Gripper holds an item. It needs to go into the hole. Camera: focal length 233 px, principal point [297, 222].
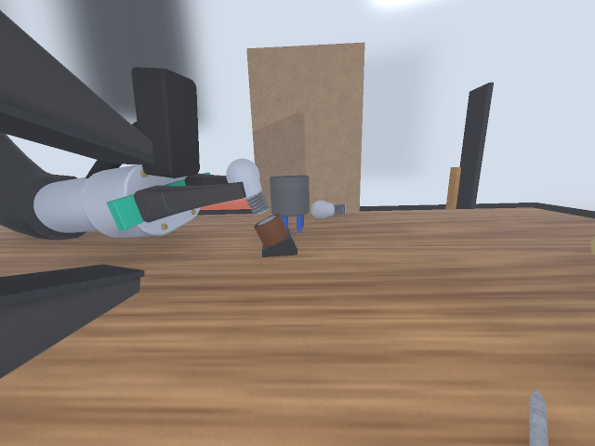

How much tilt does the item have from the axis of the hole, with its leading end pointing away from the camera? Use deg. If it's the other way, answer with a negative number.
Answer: 0
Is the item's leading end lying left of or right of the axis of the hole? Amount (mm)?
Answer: Left, 0.1 mm
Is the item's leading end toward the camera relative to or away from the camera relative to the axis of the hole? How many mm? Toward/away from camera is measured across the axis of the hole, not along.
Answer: Hard to tell from this view: somewhere between 8.0 mm toward and 9.0 mm away. I'd look again from closer, or from another side.
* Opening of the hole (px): [266, 220]
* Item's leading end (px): [262, 212]
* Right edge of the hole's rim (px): [275, 215]
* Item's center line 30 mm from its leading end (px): [242, 173]
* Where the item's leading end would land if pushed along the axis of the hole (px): [266, 220]
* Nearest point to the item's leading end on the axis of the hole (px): [262, 211]
